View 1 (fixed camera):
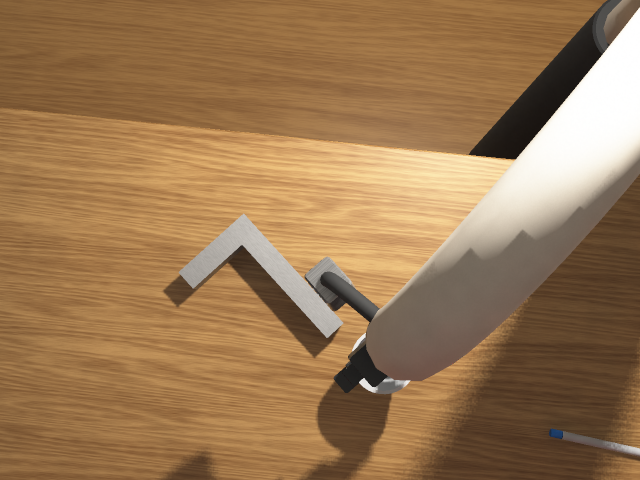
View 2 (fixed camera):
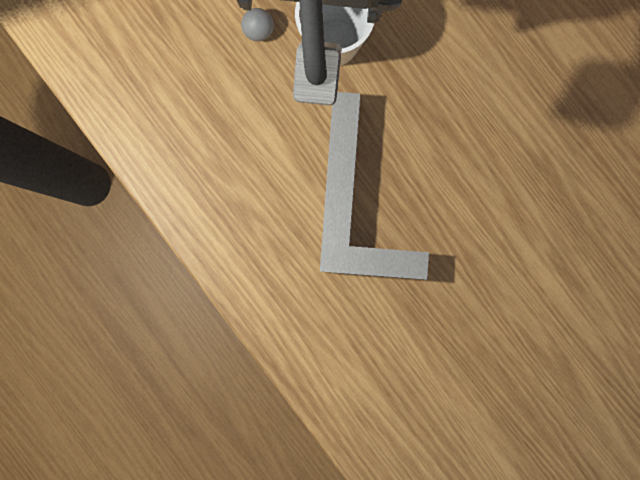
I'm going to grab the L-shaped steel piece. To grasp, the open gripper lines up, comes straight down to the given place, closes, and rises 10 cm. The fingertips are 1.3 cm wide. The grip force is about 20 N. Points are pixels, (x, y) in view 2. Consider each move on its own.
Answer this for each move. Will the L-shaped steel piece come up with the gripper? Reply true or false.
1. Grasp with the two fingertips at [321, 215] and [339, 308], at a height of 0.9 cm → false
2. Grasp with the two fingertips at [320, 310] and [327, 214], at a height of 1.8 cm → false
